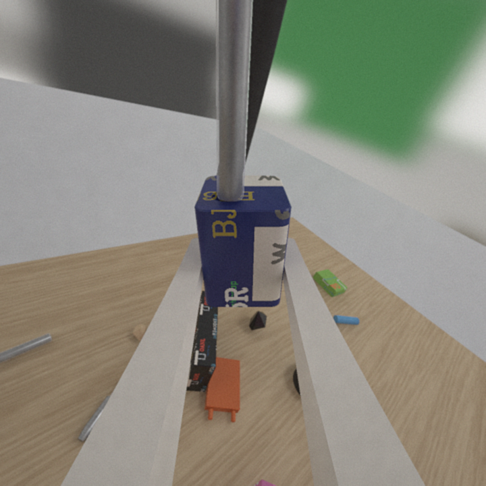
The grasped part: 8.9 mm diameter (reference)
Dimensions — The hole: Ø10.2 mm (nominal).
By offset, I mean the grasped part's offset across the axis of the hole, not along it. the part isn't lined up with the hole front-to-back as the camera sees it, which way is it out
forward, toward the camera
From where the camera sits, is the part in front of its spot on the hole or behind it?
in front
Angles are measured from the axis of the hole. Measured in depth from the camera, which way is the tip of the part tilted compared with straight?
Toward the camera
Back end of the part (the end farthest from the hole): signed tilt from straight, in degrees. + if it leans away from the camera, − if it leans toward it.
6°
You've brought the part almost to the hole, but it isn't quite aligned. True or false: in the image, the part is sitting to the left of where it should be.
False
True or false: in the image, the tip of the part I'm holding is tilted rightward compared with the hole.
False
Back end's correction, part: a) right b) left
b
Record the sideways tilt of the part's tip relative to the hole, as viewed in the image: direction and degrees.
Left, 3°
